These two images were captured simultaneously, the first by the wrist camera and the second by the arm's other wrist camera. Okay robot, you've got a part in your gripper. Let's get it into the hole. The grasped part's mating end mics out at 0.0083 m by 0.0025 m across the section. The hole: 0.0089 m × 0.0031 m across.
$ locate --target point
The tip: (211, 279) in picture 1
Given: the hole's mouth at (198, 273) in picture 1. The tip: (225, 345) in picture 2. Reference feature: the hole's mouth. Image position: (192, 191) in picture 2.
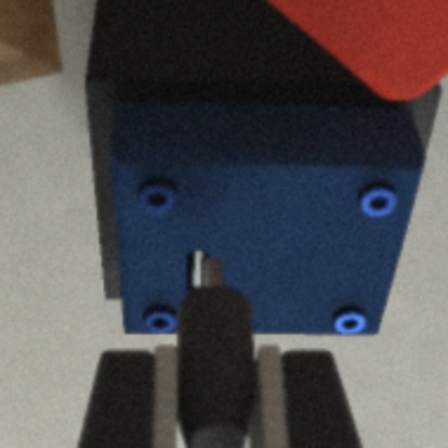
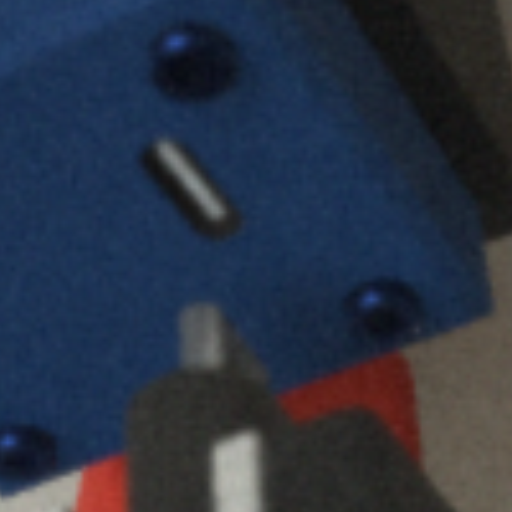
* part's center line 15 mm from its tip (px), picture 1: (215, 378)
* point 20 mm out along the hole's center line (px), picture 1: (200, 397)
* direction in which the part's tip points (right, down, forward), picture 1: [0.00, -0.83, 0.56]
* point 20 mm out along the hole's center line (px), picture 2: (199, 464)
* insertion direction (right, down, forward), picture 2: [0.00, -0.83, 0.56]
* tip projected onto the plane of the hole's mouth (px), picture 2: (222, 262)
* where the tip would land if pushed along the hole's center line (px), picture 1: (210, 240)

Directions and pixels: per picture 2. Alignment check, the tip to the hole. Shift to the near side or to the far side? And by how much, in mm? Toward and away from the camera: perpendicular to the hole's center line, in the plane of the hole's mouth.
6.1 mm to the near side

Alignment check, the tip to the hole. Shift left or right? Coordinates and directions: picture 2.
left

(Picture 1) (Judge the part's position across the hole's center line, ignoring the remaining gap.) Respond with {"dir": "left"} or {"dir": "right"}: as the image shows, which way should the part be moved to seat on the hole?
{"dir": "left"}
